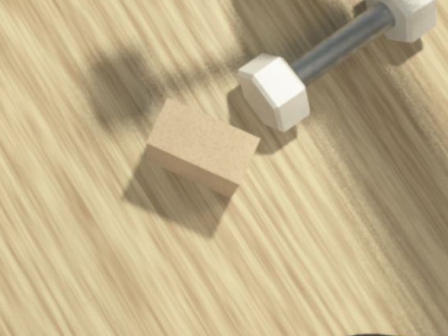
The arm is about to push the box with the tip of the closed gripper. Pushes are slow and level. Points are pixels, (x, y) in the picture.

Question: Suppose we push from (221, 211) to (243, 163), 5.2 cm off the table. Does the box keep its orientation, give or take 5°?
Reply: No
